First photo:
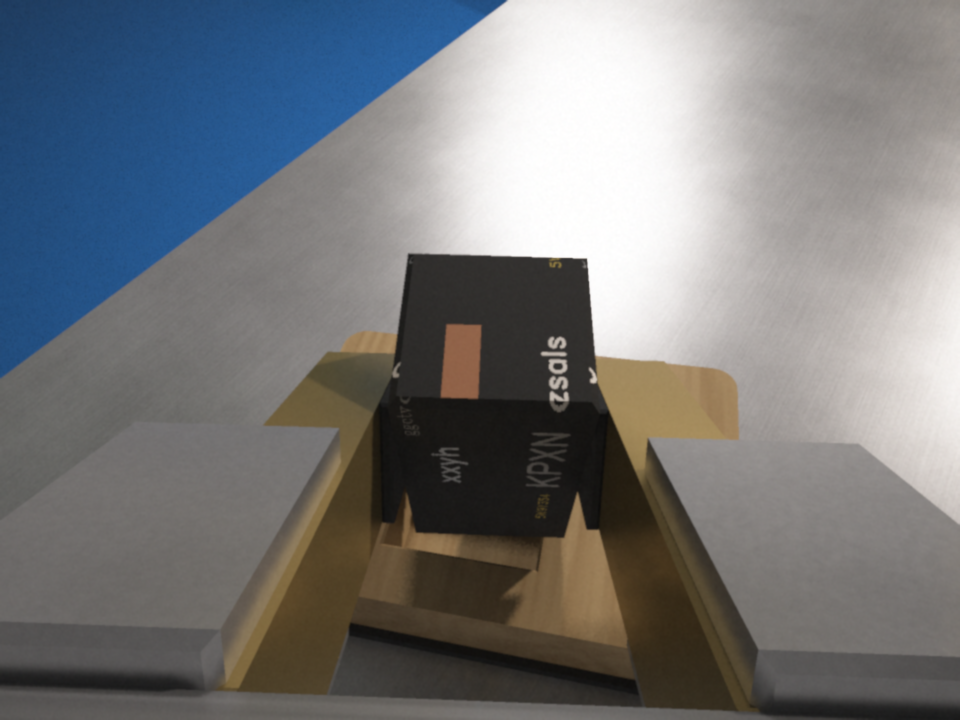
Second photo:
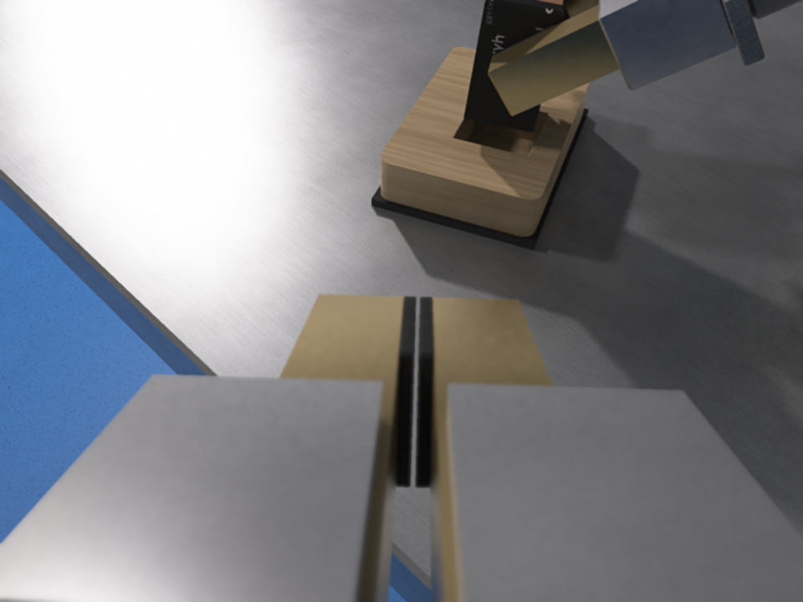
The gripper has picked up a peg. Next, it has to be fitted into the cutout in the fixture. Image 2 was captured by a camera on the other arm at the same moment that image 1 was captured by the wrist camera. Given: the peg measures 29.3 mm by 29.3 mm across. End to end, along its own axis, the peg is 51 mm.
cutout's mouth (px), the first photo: (474, 485)
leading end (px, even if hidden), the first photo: (491, 470)
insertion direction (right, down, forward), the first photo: [0.09, 0.63, 0.77]
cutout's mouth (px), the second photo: (501, 125)
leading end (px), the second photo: (501, 110)
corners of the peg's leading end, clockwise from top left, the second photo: (474, 89), (535, 101), (530, 132), (466, 119)
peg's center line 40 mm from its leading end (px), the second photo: (521, 18)
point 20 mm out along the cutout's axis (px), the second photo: (507, 84)
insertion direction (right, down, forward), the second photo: [-0.01, 0.67, 0.75]
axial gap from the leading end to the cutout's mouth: 4.8 mm
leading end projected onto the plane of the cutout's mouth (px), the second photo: (500, 119)
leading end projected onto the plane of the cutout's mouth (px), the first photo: (493, 481)
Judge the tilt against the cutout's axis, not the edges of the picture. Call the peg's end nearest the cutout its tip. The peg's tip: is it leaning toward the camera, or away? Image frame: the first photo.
away
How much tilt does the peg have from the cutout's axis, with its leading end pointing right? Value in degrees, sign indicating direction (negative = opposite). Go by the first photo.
-4
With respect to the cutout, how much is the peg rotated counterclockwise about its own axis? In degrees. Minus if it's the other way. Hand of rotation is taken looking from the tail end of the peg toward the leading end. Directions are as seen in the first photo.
+10
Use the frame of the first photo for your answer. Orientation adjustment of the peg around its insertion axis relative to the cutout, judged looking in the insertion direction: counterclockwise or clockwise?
clockwise
